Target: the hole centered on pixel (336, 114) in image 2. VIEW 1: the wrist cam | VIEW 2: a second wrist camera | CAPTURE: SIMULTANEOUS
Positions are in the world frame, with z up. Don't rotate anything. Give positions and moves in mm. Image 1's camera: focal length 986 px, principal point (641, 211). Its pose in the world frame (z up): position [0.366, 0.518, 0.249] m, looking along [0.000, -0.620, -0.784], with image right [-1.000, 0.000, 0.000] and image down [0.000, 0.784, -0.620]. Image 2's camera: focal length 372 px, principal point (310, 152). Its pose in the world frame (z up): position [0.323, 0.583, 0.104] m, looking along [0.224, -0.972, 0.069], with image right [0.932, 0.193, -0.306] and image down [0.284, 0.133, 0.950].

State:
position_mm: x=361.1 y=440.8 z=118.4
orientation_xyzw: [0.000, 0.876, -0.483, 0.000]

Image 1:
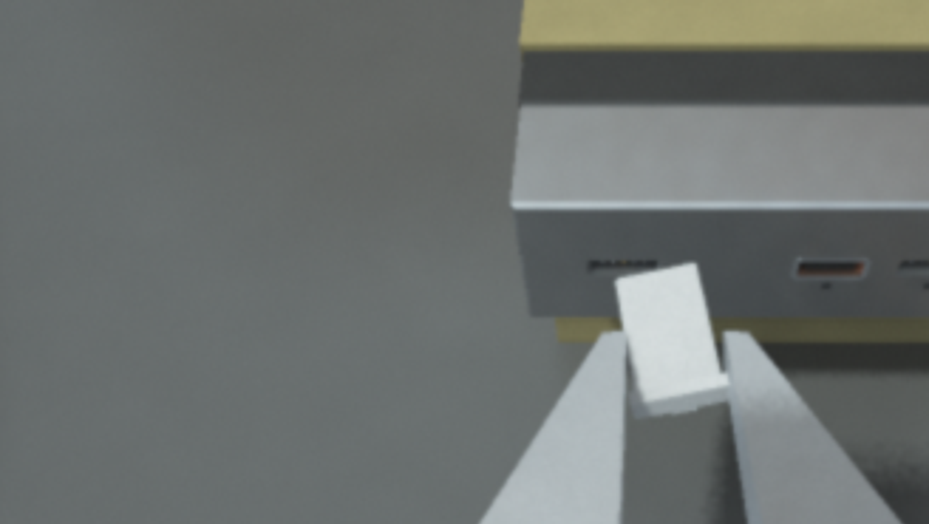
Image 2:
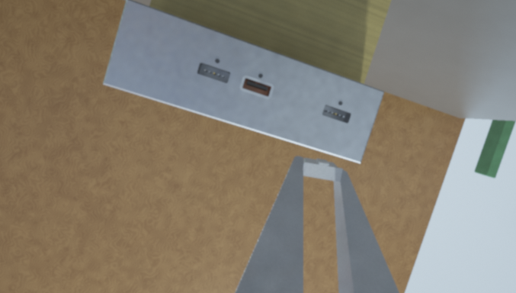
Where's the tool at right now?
x=361.1 y=440.8 z=118.4
